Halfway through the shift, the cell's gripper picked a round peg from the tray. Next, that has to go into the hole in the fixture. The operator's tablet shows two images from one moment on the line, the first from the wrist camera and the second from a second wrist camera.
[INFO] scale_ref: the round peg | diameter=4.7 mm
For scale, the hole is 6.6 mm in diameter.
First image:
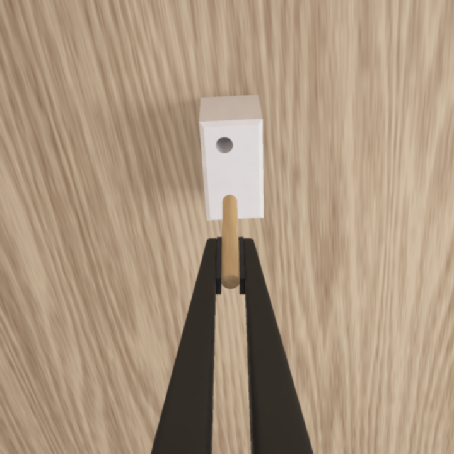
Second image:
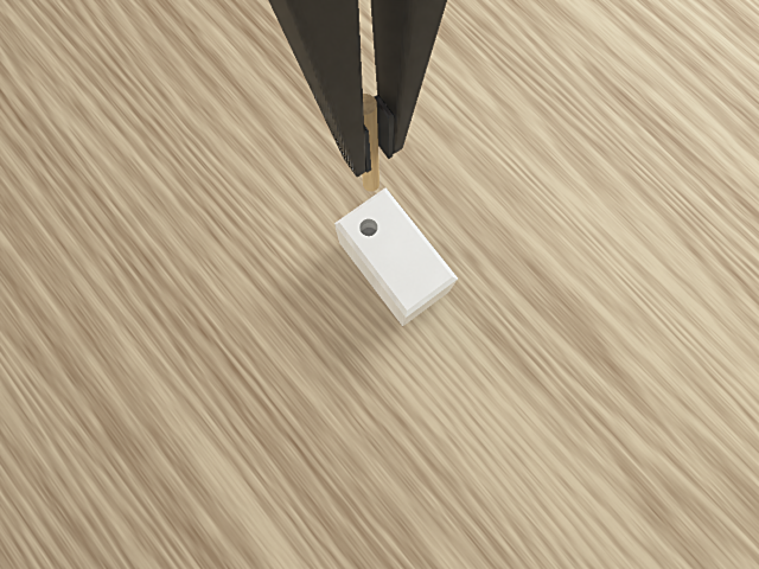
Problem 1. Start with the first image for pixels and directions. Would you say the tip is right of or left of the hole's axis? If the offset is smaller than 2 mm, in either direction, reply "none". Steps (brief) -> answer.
Tip at x=229, y=201, hole at x=224, y=145
Gap along the axis ≈ 39.1 mm
Pushed straight in, it lands at x=227, y=147
Its miss has a component of 3.2 px right
Scale that way ≈ 2.69 px/mm
Offset = 3.2 / 2.69 = 1.2 mm
Answer: none
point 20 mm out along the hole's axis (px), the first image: x=225, y=170
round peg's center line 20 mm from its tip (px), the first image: x=230, y=236
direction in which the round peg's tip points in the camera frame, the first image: [0.00, -0.55, 0.84]
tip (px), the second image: x=371, y=183
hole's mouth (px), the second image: x=368, y=227
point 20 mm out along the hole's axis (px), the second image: x=367, y=207
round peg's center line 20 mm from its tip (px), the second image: x=368, y=151
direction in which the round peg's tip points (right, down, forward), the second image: [0.02, 0.20, 0.98]
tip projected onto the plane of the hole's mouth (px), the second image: x=373, y=228
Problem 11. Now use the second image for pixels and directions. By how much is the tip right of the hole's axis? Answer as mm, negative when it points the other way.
1.6
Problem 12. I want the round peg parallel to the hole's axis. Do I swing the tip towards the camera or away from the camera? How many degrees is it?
0°
